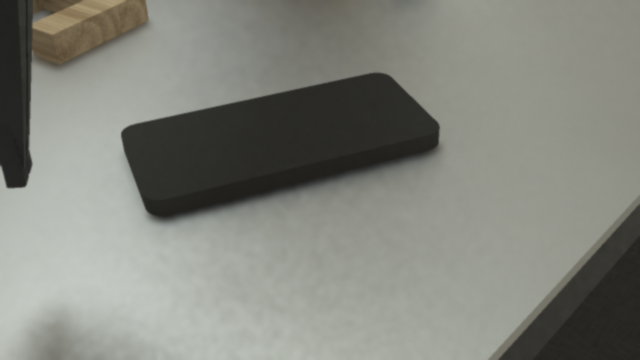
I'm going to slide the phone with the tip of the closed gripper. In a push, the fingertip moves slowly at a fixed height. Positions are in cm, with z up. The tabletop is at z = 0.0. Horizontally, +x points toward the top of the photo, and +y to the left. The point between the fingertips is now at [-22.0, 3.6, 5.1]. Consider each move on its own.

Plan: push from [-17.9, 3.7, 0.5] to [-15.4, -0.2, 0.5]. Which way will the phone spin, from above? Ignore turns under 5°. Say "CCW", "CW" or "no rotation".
no rotation

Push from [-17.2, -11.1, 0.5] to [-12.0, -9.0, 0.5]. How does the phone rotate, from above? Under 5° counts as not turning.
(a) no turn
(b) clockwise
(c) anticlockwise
c

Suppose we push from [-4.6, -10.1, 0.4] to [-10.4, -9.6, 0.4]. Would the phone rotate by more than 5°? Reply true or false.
true

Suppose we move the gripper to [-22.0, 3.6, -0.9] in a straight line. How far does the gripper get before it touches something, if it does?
About 5.2 cm

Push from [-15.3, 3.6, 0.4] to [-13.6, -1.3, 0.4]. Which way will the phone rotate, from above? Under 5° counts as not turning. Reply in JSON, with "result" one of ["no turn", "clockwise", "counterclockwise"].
{"result": "no turn"}

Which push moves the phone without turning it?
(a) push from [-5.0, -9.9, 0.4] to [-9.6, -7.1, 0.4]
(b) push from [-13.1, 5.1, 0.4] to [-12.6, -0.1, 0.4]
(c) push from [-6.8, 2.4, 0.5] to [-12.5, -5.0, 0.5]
(b)

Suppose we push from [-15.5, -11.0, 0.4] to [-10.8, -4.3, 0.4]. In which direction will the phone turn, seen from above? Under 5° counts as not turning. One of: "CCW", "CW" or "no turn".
CCW

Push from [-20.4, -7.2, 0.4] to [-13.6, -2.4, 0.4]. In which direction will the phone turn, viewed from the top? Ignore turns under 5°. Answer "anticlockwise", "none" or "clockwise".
clockwise

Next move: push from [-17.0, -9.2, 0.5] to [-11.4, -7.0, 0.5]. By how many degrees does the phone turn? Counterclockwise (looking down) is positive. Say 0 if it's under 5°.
22

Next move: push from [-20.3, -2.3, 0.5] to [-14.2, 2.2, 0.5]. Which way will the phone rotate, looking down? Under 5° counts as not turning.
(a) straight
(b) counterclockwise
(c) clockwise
c
